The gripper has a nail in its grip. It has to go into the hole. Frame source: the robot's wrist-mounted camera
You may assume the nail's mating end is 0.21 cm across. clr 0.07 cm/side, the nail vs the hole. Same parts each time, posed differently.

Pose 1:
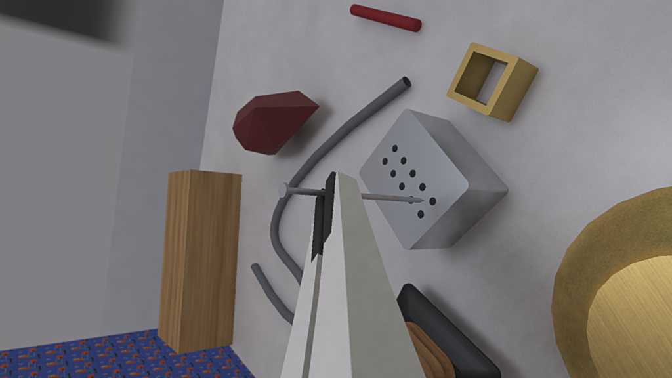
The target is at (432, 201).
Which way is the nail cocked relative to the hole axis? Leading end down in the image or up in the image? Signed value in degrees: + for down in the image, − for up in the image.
0

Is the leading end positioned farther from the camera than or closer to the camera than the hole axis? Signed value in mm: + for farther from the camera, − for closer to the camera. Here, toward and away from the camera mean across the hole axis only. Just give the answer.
0.0

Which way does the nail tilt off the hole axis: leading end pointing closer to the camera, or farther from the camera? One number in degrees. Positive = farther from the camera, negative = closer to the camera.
0

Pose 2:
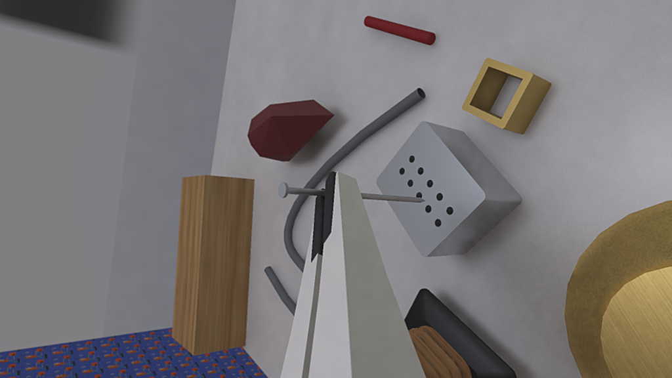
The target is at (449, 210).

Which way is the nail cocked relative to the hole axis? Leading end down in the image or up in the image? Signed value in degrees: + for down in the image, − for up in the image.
0

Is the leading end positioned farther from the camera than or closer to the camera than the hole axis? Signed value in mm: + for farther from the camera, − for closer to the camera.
-0.4

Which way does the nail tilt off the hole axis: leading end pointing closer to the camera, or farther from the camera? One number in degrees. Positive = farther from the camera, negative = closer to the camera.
0

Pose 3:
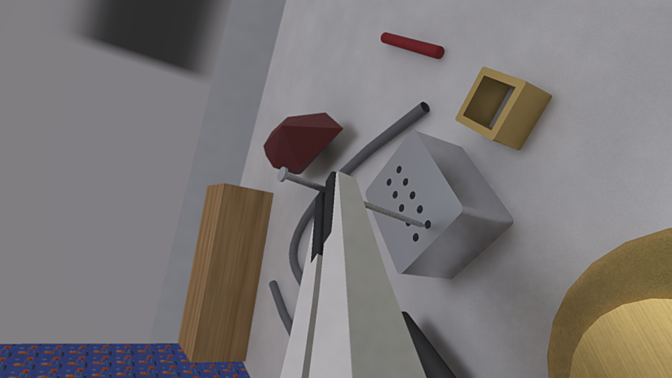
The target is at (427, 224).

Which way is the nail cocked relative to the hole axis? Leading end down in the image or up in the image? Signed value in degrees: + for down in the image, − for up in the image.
6

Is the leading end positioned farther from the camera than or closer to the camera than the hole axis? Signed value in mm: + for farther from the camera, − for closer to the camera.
-0.1

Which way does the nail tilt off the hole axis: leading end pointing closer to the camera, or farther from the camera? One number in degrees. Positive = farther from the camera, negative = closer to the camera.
4

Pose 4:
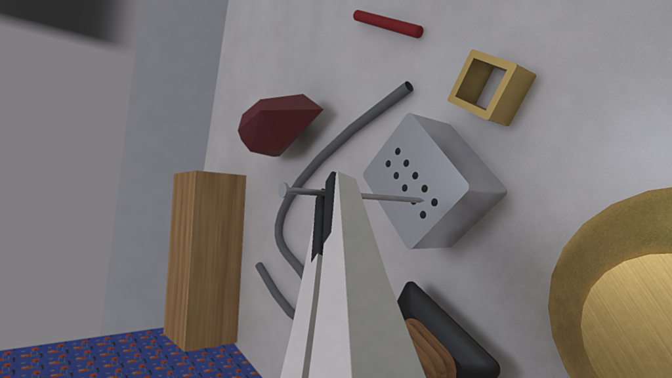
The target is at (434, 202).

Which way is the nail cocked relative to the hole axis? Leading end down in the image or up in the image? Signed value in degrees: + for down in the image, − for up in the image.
0

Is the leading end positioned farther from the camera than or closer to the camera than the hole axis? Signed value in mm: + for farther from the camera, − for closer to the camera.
-3.9

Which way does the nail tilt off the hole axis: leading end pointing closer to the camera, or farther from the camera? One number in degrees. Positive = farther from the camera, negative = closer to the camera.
0
